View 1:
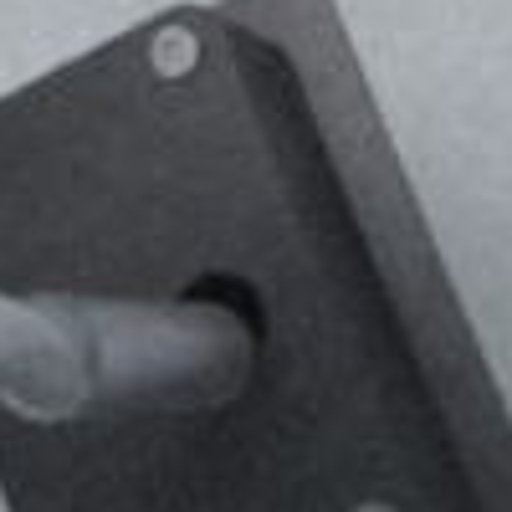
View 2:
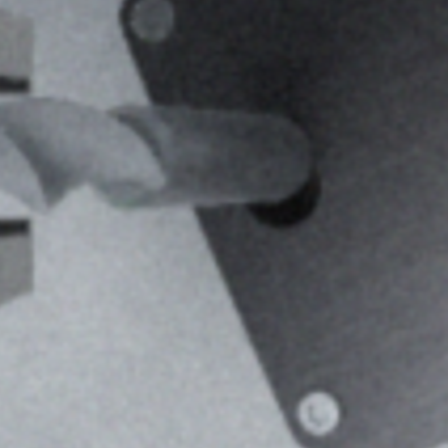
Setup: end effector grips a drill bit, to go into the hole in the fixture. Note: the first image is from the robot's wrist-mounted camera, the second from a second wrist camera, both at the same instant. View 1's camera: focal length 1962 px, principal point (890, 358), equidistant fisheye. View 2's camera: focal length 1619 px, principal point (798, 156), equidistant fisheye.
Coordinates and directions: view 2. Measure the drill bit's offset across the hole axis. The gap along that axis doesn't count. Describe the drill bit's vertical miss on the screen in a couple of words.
Too far up
